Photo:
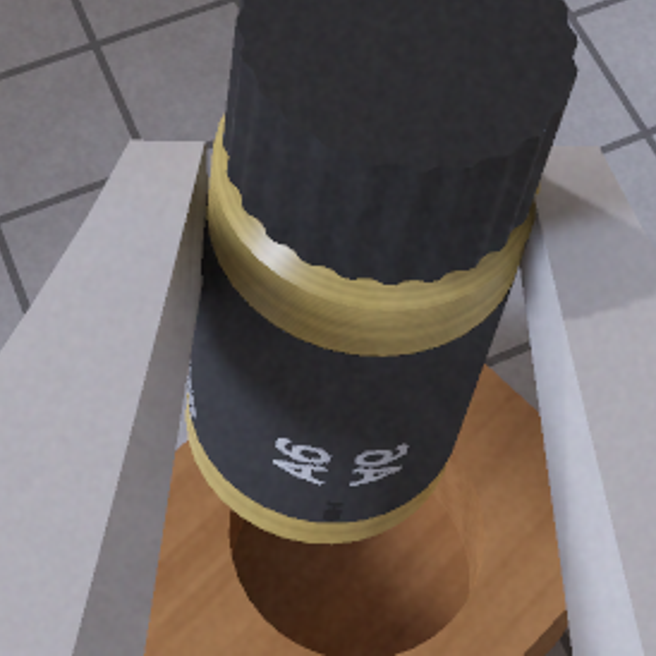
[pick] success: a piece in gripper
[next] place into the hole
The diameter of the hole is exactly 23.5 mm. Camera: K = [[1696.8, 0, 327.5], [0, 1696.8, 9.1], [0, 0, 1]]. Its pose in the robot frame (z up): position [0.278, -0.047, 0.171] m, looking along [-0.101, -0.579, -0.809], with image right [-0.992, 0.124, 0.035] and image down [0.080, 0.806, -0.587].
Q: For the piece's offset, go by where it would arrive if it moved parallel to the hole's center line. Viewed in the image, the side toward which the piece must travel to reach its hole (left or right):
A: Right

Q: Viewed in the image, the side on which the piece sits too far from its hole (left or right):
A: Left

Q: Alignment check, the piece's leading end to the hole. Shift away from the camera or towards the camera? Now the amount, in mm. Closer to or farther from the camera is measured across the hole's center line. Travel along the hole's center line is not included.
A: Towards, 1.1 mm

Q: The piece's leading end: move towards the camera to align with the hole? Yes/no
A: Yes

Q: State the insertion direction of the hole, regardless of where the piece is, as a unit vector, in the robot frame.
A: [0.00, 0.00, -1.00]

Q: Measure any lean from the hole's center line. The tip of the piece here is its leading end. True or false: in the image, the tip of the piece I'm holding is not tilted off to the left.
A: False

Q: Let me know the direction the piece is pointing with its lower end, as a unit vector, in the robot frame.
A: [0.09, 0.09, -0.99]

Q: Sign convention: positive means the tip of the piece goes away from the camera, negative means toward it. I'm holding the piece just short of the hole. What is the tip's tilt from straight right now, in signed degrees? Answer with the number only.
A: -6.1

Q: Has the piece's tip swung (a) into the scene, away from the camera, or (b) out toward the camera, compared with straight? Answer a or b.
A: b

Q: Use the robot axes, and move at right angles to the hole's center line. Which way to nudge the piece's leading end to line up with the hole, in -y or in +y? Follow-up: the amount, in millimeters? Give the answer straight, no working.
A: +y, 2.0 mm

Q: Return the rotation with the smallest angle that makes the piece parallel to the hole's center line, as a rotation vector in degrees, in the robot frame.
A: [-5, 5, 0]

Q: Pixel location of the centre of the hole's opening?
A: (357, 527)

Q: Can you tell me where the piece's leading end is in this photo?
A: (317, 426)

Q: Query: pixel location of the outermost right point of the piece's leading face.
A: (425, 443)

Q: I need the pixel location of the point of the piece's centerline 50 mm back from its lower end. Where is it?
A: (407, 34)

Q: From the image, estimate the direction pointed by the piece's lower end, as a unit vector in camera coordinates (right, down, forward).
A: [-0.11, 0.66, 0.74]

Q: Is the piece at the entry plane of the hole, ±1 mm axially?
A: No

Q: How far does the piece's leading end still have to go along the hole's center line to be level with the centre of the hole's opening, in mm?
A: 20.0 mm

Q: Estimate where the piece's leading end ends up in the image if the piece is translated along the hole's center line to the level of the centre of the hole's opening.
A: (311, 510)
